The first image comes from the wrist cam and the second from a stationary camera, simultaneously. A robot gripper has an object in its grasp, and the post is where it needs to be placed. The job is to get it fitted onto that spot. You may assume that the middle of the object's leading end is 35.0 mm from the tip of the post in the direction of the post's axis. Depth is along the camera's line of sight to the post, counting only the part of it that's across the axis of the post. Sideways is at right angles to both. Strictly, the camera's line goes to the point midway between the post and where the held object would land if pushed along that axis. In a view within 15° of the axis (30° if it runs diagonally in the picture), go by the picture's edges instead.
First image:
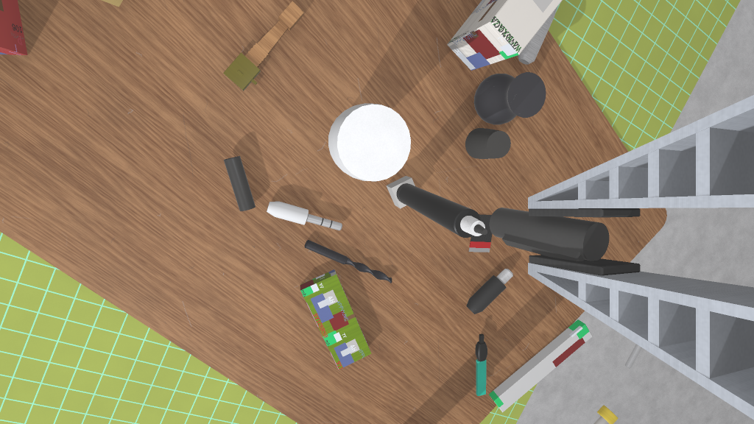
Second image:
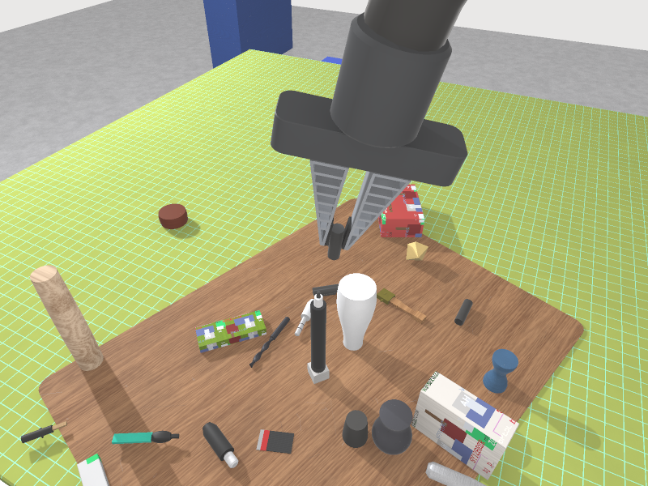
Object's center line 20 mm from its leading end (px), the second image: [335, 242]
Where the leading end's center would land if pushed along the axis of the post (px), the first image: [460, 205]
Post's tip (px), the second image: [318, 291]
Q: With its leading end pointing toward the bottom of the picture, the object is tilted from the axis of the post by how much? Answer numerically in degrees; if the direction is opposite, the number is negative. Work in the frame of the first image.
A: 8
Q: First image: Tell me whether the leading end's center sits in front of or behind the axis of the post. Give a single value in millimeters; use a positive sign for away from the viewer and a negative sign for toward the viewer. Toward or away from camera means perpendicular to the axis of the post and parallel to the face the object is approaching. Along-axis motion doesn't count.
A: -18.9
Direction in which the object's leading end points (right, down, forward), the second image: [-0.06, 0.62, 0.78]
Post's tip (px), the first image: [485, 232]
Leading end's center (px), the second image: [333, 255]
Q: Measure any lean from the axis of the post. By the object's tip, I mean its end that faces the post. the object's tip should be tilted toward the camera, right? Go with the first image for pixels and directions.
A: no
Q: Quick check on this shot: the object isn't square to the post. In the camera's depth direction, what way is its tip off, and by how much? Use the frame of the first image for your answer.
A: Toward the camera, 9°
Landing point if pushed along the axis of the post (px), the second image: [332, 281]
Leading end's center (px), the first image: [500, 222]
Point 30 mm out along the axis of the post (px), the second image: [318, 269]
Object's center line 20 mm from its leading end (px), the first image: [542, 230]
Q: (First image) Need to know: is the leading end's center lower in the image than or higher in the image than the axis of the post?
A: Higher
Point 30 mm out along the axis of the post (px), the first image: [521, 250]
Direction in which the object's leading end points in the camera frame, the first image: [-0.43, -0.12, 0.90]
